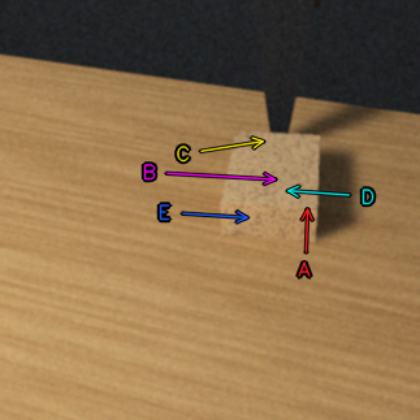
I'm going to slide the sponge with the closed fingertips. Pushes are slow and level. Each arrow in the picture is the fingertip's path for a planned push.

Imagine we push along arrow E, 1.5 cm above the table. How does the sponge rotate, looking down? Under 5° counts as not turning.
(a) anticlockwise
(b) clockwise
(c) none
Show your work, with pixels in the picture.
The push goes from (182, 213) to (247, 217).
In the picture, it goes mostly right.
The center of mass is at (273, 182).
The push's line passes below the center of mass.
Pushing right, below the center of mass, turns it counterclockwise.
Answer: a
